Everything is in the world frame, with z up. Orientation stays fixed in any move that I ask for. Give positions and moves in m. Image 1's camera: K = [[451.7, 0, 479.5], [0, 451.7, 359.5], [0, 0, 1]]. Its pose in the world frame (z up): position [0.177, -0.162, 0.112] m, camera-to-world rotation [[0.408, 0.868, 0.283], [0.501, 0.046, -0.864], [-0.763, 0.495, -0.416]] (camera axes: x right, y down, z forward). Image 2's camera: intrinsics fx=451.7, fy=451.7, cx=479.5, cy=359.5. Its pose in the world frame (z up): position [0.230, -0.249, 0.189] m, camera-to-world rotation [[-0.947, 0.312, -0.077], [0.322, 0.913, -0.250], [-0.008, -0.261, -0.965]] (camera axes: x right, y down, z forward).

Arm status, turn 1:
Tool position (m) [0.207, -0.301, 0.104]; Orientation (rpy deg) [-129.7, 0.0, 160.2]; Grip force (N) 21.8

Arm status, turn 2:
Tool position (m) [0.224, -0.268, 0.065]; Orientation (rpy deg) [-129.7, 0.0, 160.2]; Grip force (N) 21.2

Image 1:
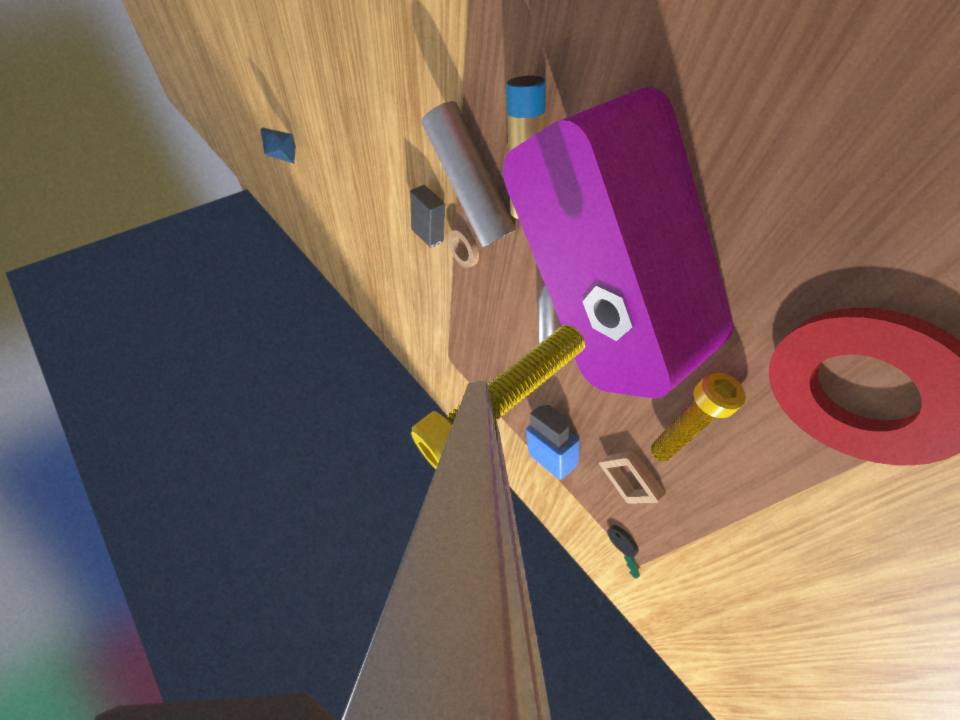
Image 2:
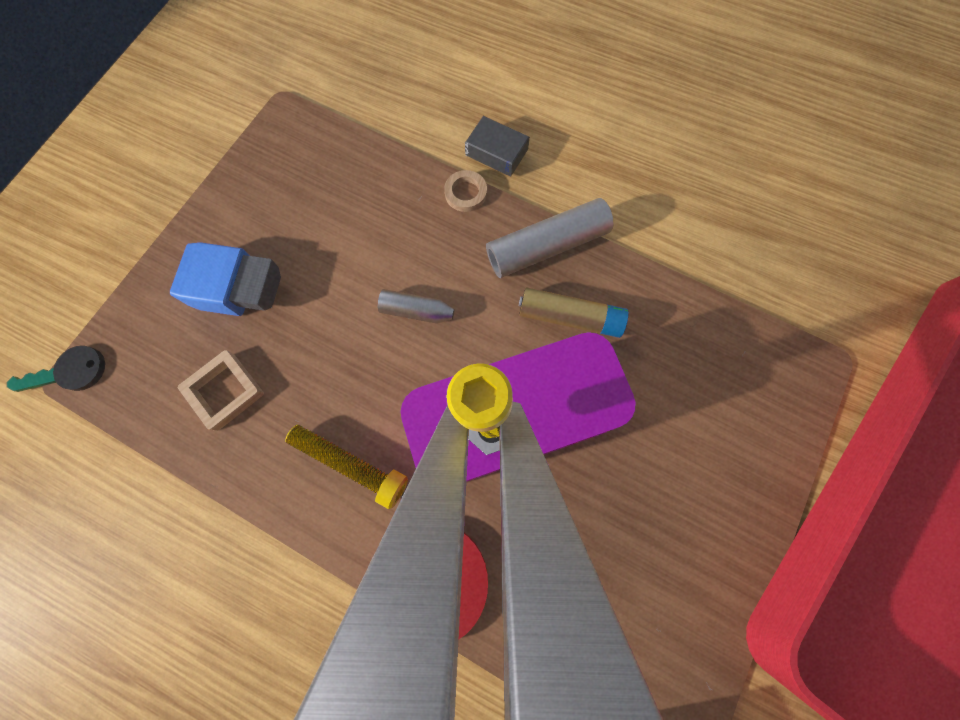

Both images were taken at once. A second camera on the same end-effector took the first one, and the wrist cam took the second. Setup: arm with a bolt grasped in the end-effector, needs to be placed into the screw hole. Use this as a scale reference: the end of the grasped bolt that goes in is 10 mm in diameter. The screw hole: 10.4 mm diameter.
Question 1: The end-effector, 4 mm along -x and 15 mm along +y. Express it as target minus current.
[-0.004, 0.015, 0.000]
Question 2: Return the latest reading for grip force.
21.2 N
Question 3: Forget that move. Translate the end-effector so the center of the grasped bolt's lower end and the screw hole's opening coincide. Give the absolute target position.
[0.224, -0.268, 0.049]
